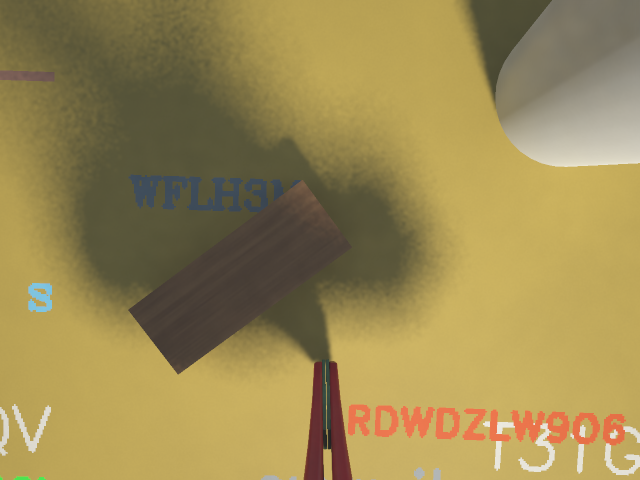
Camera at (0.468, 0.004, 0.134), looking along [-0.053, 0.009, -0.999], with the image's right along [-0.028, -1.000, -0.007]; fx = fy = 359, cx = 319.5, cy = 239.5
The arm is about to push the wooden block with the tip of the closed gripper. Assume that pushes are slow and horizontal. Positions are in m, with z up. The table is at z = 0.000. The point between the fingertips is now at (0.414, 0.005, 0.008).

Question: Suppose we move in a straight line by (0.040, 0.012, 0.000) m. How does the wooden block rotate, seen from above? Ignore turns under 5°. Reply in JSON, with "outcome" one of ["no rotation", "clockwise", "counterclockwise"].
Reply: {"outcome": "counterclockwise"}

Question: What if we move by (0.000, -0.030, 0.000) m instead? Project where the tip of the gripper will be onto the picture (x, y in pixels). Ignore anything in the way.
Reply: (409, 367)
